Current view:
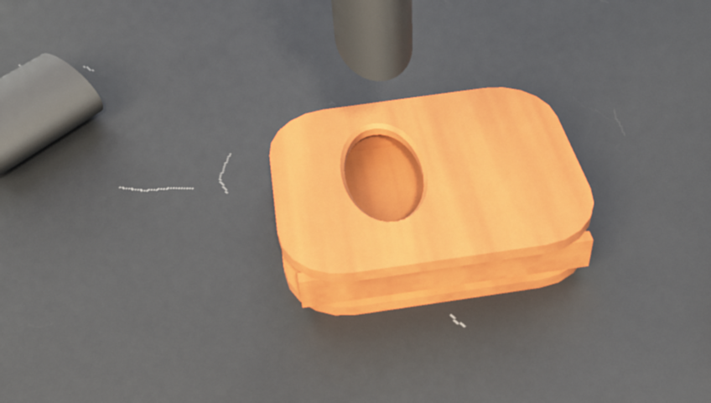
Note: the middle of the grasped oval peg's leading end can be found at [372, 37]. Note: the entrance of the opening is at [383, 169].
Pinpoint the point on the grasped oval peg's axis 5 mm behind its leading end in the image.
[371, 18]
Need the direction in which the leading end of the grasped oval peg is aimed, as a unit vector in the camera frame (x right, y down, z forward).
[0.06, 0.70, 0.71]
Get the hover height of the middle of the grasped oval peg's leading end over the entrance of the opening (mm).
41.8 mm
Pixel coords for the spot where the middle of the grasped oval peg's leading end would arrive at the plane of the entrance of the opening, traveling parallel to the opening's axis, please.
[380, 172]
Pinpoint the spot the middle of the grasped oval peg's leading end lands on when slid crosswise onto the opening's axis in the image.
[376, 34]
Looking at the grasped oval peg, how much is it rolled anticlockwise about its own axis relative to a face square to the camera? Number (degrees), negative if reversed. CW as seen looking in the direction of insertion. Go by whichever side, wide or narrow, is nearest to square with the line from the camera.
7
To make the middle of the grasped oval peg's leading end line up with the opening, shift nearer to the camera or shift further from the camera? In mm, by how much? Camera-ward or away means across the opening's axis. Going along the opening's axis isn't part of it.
Further, 1.1 mm
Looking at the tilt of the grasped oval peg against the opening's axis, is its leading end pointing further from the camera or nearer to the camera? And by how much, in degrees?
0°
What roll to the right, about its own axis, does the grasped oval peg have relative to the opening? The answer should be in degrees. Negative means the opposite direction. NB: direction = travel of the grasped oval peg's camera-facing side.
0
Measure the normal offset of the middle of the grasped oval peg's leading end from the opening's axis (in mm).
1.4 mm
